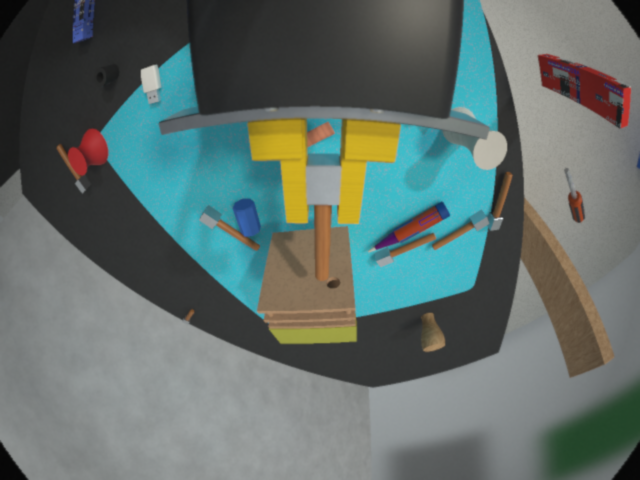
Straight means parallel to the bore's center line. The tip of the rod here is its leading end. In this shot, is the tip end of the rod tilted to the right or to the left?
It's tilted to the left.
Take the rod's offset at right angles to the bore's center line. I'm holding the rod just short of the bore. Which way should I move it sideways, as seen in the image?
Right.
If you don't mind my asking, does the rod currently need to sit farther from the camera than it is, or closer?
farther
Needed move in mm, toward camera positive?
-11.4 mm
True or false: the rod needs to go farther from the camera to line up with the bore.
True
